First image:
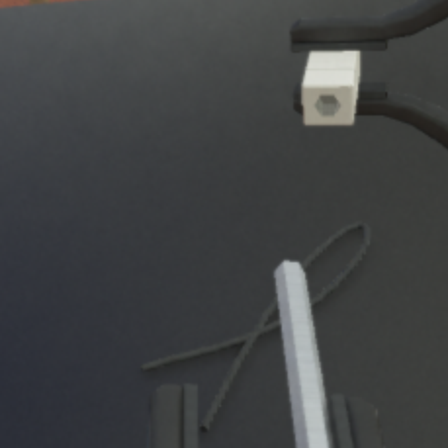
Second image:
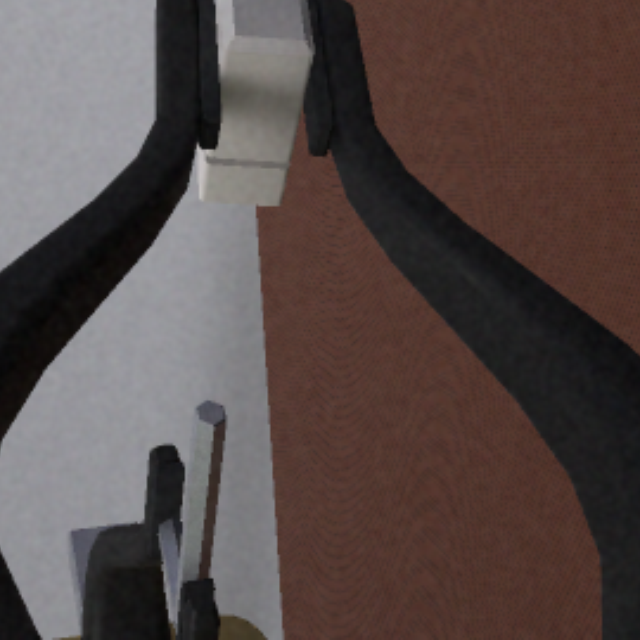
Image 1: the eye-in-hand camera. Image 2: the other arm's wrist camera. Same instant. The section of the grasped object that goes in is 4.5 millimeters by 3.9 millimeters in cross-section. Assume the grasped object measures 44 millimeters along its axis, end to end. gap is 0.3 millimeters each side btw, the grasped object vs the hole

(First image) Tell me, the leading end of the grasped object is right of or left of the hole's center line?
left

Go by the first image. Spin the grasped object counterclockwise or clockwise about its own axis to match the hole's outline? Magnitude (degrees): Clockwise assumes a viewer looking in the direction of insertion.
counterclockwise, 9°

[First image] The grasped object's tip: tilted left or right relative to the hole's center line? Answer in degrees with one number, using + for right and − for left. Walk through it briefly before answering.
Tip at (289, 271)
30 mm back along its center line: (309, 409)
If it were straight, that would be at (263, 405)
The difference has a component of 45.9 px right
At about 7.89 px/mm, that's 45.9 / 7.89 = 5.8 mm
Its rear end leans asin(5.8 / 30) = 11° that way, so its tip points left
Final answer: -11

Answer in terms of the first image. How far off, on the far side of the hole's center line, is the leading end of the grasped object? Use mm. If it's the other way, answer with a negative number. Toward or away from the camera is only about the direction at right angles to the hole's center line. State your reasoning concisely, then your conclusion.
The first image: tip at (289, 271), hole at (327, 105)
The second image: tip at (210, 412), hole at (237, 170)
Let g be the gap along the axis, d the offset away from the first image's camera, and s the offset to the right in the first image
s ≈ -1.2 mm
In the first image it looks 25.6 mm out along the axis: 0.45 g + 0.89 d + 0.01 s = 25.6
In the second image it looks 30.8 mm out along the axis: 0.64 g - 0.29 d + 0.71 s = 30.8
Solving: g = 50.8 mm, d = 3.1 mm
Final answer: 3.1
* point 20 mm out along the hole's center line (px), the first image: (318, 157)
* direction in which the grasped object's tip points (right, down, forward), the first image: [0.02, -0.53, 0.85]
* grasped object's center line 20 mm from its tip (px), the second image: (199, 517)
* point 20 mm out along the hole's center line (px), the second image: (217, 281)
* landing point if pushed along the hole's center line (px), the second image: (260, 158)
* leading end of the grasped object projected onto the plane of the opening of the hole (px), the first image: (318, 117)

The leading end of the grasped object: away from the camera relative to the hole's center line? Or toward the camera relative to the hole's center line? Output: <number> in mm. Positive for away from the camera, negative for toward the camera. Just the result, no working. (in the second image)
2.3

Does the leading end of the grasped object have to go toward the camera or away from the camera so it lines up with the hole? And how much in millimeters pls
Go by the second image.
toward, 2.3 mm
